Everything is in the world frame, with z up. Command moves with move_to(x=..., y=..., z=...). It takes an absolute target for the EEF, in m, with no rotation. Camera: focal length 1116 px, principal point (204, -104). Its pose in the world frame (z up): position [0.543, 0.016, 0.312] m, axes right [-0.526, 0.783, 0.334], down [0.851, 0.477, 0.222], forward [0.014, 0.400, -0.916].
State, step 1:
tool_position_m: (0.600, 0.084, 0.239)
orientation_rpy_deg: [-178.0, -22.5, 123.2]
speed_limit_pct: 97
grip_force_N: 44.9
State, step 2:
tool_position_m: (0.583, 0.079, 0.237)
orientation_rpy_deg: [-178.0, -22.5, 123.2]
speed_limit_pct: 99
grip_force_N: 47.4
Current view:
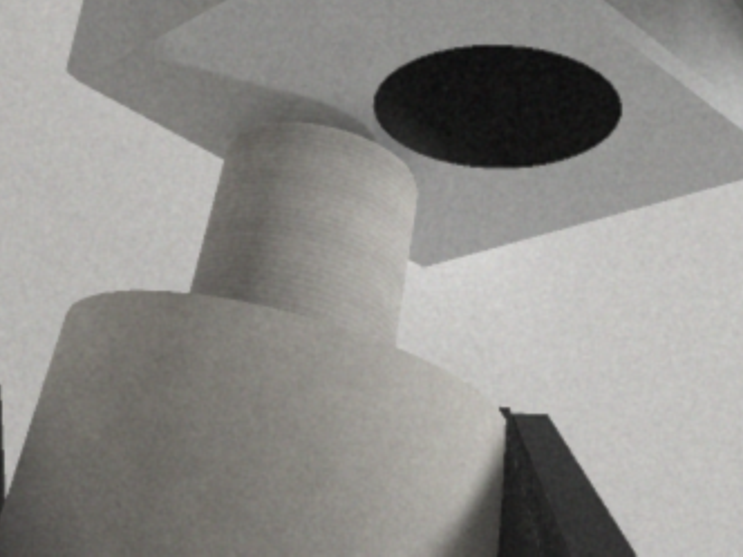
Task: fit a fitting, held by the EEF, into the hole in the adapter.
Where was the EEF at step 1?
(0.600, 0.084, 0.239)
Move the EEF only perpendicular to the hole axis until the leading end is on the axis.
move_to(x=0.570, y=0.083, z=0.250)
